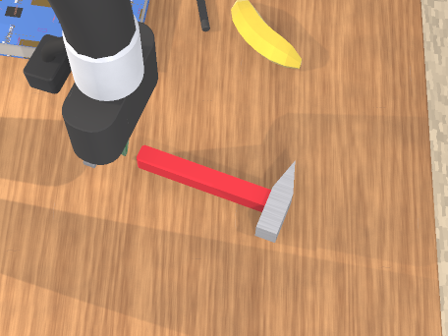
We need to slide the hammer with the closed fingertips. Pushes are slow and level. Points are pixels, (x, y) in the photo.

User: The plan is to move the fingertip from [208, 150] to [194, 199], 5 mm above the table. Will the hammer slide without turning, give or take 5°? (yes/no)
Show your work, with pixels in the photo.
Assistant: In the photo, it goes mostly down.
The center of mass is at [269, 203].
The push's line passes left of the center of mass.
Pushing down, left of the center of mass, turns it counterclockwise.
Answer: no
